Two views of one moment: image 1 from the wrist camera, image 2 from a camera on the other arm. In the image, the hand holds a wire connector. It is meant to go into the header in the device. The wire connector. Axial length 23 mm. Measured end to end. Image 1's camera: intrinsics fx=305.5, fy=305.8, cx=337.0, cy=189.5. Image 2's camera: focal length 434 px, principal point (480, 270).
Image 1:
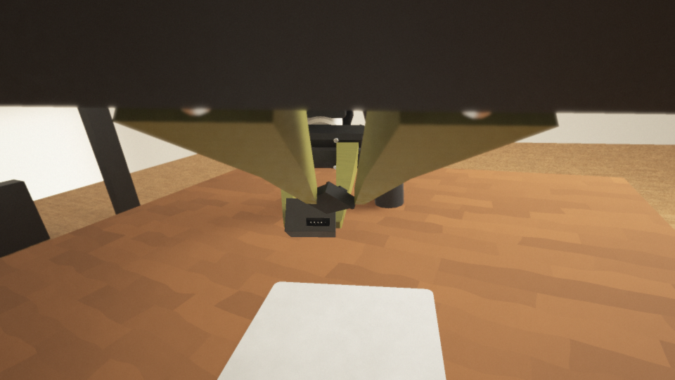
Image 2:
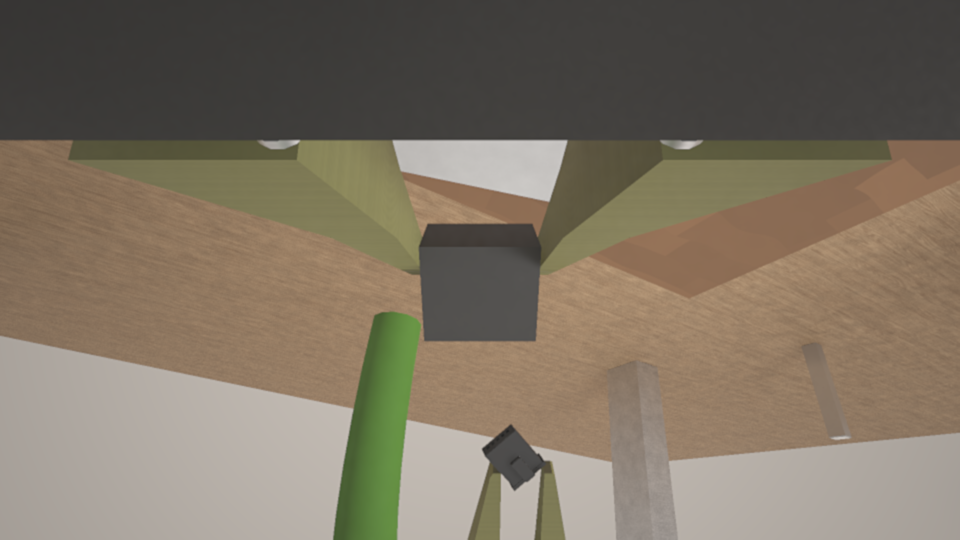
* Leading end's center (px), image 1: (315, 203)
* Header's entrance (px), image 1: (317, 221)
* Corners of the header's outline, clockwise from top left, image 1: (306, 217), (329, 218), (329, 226), (305, 226)
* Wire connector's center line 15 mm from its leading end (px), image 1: (332, 198)
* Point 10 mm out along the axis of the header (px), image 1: (317, 219)
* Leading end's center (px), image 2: (497, 439)
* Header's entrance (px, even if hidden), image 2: (494, 315)
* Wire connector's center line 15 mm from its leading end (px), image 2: (517, 461)
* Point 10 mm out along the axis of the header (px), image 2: (494, 340)
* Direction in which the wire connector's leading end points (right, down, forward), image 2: [-0.56, -0.75, -0.35]
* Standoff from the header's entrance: 56 mm
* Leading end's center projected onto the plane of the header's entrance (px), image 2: (500, 315)
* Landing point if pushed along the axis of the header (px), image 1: (320, 222)

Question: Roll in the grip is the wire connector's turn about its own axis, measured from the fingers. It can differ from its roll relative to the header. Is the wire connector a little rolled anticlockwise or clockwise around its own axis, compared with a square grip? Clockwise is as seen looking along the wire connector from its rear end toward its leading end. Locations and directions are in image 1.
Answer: Clockwise

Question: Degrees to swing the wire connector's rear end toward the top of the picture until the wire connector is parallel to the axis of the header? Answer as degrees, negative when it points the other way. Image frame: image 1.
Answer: 2

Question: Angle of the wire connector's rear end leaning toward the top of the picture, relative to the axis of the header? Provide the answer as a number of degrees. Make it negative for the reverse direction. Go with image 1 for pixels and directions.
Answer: -2

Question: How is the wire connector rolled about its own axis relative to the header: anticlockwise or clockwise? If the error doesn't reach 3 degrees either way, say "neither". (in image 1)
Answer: Clockwise

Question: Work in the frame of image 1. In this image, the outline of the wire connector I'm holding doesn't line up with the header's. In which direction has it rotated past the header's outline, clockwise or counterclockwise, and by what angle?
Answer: Clockwise, 19°.
